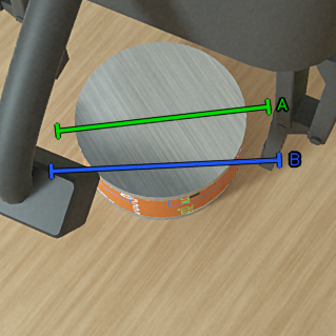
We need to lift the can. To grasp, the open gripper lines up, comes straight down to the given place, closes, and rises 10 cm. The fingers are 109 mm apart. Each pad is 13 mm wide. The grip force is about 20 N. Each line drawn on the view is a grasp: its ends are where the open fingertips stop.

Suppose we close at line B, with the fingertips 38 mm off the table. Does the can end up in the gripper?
No.
